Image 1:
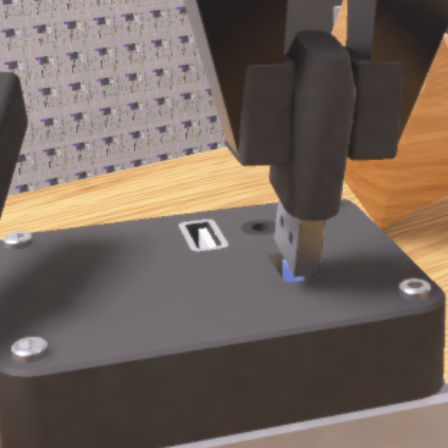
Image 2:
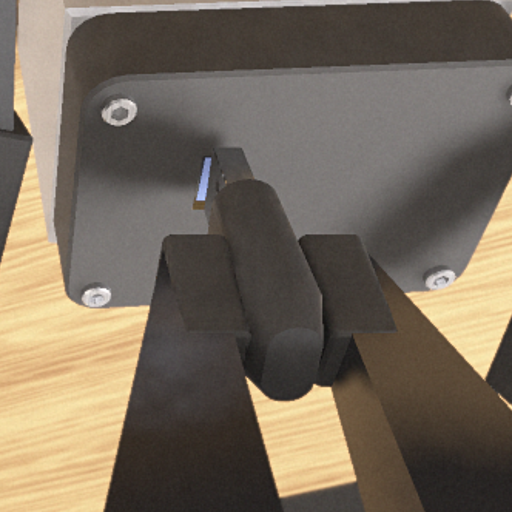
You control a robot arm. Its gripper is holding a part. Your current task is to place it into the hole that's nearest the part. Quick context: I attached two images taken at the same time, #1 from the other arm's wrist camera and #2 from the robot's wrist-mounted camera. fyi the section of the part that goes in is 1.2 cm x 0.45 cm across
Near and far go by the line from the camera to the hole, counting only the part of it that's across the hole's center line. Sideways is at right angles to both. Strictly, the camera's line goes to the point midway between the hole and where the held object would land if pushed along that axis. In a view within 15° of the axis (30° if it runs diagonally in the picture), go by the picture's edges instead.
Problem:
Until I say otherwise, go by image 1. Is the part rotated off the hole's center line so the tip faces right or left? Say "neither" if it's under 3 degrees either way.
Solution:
Left

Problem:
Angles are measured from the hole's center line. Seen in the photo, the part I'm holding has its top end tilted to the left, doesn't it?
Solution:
No

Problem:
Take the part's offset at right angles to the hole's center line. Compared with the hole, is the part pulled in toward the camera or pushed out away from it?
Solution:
Pulled in

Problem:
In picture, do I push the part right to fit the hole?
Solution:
No

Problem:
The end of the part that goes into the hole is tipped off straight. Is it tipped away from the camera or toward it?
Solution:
away
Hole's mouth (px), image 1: (288, 266)
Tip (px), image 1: (295, 257)
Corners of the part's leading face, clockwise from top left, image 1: (273, 239), (298, 237), (318, 276), (293, 278)
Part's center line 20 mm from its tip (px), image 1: (308, 152)
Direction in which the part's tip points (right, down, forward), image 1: [-0.10, 0.91, 0.40]
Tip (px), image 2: (222, 179)
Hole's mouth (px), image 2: (211, 182)
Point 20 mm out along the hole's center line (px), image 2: (245, 281)
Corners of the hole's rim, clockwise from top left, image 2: (202, 155), (232, 154), (220, 208), (191, 210)
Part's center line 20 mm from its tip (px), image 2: (253, 263)
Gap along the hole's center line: 3.7 mm
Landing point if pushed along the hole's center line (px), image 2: (216, 162)
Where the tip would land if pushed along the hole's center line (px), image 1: (295, 276)
